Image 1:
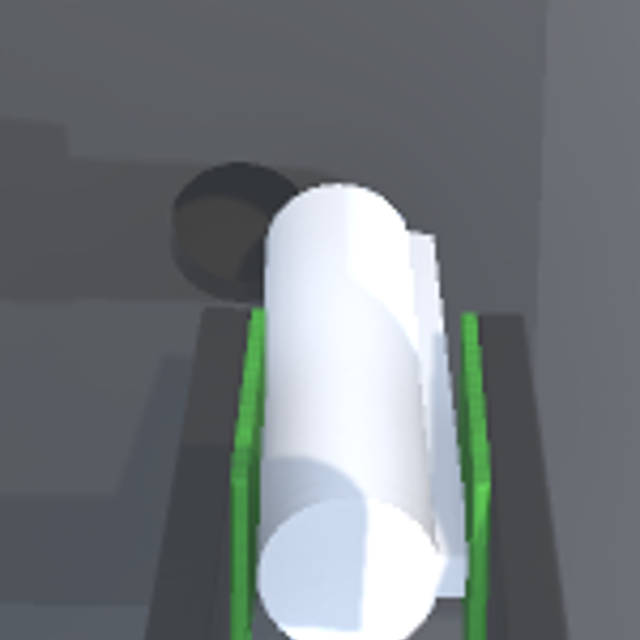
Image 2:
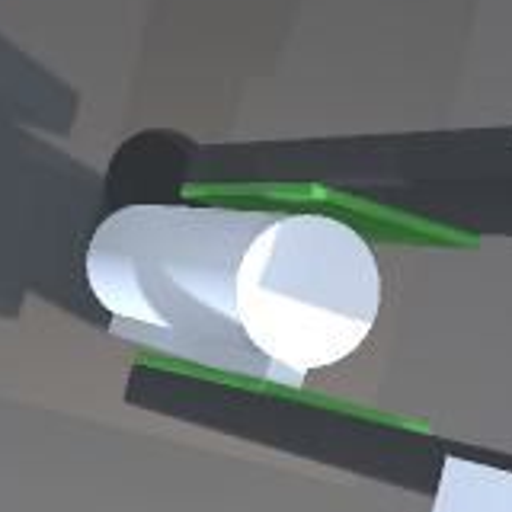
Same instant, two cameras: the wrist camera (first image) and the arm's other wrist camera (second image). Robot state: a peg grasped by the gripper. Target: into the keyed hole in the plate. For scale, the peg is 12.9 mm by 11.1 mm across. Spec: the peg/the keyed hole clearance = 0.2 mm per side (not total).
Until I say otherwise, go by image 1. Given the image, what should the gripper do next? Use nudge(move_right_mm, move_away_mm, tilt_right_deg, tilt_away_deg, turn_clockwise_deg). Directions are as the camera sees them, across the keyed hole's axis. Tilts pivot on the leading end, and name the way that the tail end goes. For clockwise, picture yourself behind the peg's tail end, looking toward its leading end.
nudge(-7.6, 0.2, -3, -6, 0)
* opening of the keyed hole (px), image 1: (241, 232)
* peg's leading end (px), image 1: (337, 249)
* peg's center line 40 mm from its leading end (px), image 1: (347, 522)
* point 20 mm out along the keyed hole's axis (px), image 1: (226, 322)
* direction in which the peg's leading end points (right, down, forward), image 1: [-0.02, -0.37, 0.93]
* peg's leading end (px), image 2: (143, 262)
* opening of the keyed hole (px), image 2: (160, 187)
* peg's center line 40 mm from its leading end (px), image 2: (280, 286)
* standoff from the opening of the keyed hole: 2.2 mm
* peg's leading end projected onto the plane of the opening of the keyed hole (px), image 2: (135, 261)
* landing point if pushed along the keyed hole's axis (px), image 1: (338, 240)
